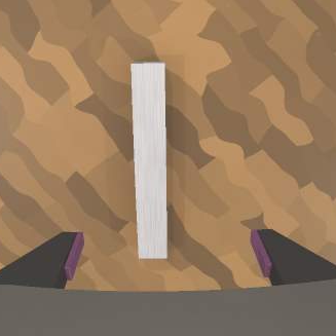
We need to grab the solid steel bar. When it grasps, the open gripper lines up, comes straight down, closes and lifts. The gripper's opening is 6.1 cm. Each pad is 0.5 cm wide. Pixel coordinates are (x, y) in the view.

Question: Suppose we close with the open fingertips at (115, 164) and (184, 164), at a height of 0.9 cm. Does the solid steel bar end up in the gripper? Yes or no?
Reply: Yes
